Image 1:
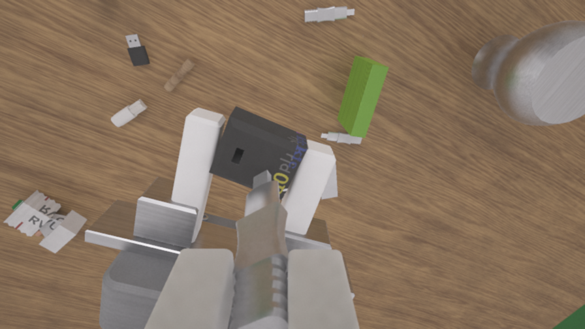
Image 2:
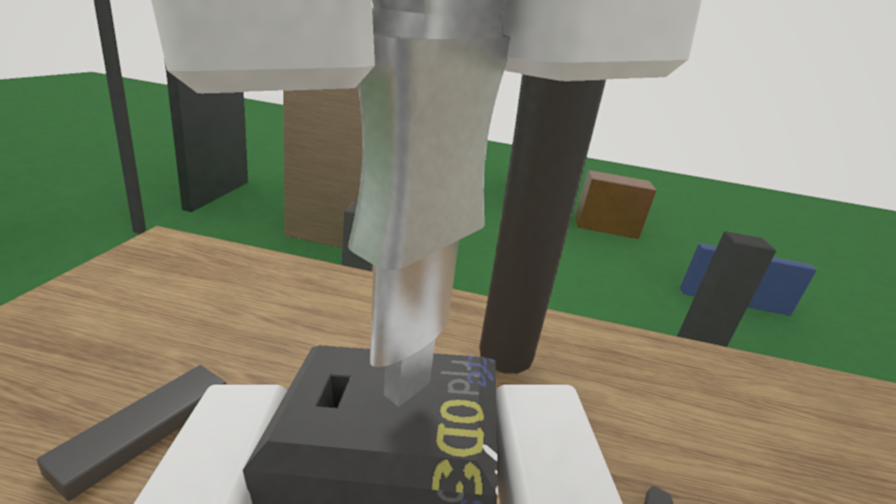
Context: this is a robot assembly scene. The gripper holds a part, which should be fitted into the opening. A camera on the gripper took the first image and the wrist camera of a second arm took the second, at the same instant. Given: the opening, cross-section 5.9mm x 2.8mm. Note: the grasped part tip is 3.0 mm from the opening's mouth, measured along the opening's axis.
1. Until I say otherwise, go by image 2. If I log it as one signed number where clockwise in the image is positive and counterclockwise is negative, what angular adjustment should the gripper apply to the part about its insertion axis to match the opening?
-35°

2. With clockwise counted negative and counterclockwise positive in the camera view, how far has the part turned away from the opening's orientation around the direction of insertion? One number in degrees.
-35°

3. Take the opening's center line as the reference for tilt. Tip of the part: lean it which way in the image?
Right

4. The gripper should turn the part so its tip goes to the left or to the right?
So the tip goes to the right.

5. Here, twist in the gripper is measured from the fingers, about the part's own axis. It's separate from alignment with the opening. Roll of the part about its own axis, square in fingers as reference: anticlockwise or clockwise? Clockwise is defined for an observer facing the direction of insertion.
anticlockwise

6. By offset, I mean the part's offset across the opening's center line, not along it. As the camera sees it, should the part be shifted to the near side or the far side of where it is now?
the far side

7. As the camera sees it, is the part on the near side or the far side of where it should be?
the near side

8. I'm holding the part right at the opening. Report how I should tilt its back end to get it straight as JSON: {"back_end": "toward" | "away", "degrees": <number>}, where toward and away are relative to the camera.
{"back_end": "away", "degrees": 6}

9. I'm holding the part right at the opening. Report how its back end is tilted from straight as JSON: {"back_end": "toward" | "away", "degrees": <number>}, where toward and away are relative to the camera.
{"back_end": "toward", "degrees": 6}
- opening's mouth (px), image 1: [237, 156]
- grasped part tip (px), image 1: [262, 175]
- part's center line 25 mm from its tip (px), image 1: [261, 226]
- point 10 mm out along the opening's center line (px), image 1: [232, 168]
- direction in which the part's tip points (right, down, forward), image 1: [-0.04, -0.52, 0.85]
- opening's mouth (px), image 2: [333, 390]
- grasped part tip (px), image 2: [407, 389]
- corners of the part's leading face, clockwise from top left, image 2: [383, 396], [415, 372], [429, 383], [398, 408]
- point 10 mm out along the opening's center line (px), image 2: [326, 327]
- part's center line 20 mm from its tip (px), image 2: [419, 251]
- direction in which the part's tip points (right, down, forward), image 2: [-0.09, 0.86, 0.51]
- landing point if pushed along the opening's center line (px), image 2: [407, 408]
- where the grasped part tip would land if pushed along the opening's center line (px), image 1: [262, 171]
